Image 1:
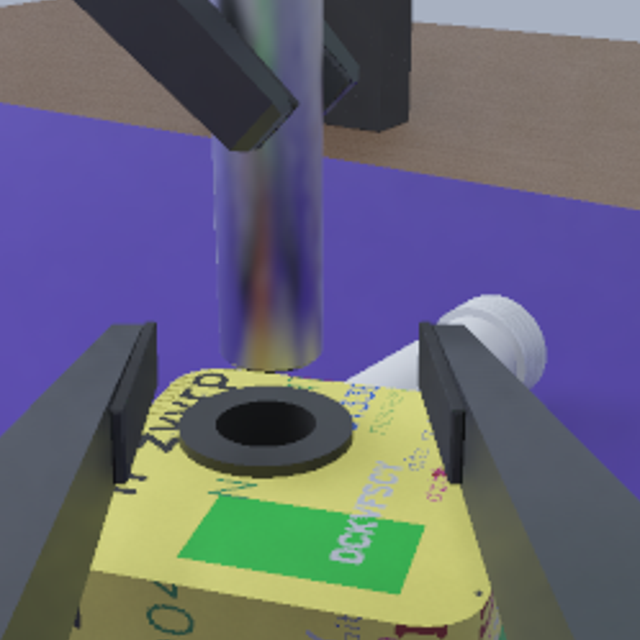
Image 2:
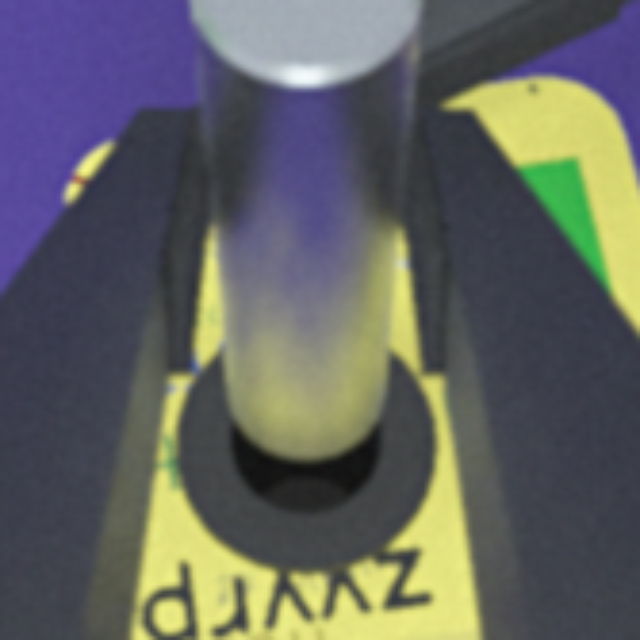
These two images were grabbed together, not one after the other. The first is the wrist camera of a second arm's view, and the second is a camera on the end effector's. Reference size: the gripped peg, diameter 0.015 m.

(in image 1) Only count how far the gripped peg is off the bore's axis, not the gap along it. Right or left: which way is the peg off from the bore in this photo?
It's off to the right.

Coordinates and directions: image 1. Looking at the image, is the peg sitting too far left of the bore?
No

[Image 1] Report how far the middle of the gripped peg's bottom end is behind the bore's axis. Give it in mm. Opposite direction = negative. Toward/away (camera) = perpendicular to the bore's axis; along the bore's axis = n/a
-0.5

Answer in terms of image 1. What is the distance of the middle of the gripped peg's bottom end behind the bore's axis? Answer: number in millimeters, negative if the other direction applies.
-0.5

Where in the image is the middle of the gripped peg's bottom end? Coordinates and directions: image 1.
[271, 353]

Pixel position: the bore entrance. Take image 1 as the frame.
[265, 423]

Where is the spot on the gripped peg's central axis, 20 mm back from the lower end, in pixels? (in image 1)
[268, 223]

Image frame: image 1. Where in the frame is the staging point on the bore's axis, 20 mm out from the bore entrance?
[263, 299]

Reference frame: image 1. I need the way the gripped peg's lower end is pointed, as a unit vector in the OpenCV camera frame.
[0.01, 0.91, 0.41]

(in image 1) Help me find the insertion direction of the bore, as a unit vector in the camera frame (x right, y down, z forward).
[0.01, 0.91, 0.41]

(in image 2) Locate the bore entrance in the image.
[306, 440]

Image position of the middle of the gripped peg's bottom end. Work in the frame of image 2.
[306, 386]

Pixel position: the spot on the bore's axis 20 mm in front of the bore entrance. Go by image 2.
[306, 364]

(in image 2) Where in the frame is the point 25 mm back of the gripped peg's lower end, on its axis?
[306, 275]

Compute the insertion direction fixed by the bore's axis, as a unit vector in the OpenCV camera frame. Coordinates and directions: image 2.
[0.00, 0.47, 0.88]

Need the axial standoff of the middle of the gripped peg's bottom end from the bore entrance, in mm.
11.7

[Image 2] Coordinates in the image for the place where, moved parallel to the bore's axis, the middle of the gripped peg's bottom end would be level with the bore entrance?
[306, 429]

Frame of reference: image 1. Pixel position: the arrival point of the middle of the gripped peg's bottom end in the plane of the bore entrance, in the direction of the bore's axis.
[272, 424]
